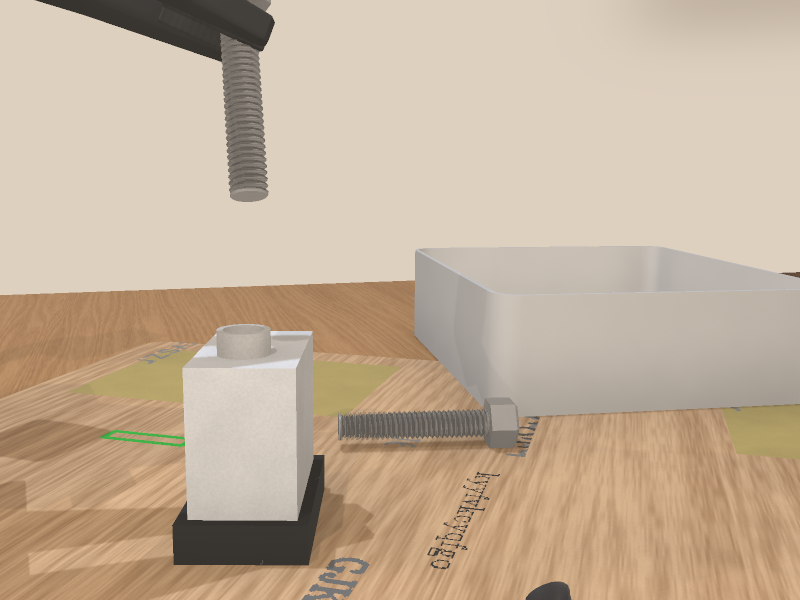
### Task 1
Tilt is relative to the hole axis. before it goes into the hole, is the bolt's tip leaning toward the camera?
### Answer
yes
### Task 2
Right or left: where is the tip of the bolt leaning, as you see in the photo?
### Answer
right
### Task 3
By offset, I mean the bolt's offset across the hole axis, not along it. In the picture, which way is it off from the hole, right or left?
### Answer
right
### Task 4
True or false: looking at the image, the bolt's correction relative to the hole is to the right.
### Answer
False
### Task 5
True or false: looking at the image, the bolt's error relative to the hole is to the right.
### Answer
True
